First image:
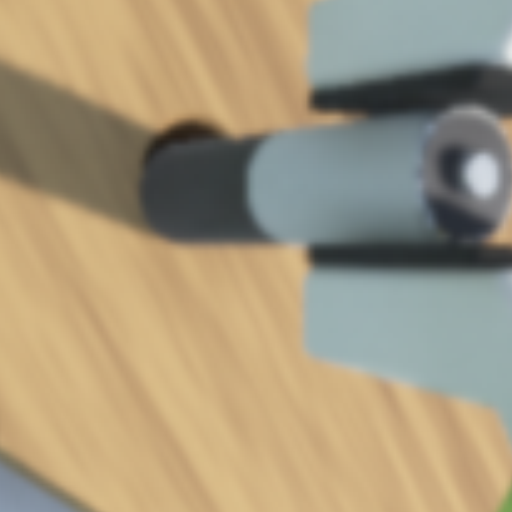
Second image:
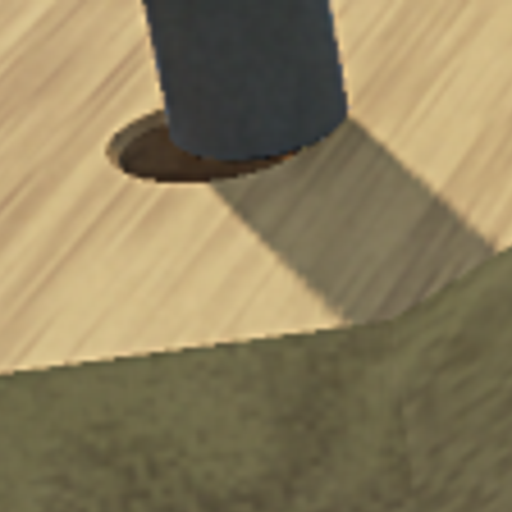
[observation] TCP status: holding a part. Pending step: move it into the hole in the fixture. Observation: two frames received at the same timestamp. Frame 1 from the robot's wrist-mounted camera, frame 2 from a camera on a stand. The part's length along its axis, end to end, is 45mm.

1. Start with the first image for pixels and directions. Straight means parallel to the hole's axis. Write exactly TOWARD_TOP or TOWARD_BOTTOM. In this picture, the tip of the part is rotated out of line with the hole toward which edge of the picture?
TOWARD_BOTTOM
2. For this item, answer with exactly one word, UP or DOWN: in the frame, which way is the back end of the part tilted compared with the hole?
UP
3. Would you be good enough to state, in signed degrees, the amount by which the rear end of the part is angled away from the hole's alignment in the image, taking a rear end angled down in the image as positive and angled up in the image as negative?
-2.1°
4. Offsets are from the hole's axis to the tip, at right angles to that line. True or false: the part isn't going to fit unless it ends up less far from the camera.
False
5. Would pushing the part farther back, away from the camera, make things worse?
No
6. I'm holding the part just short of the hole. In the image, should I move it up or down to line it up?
up
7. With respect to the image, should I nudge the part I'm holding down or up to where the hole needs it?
up
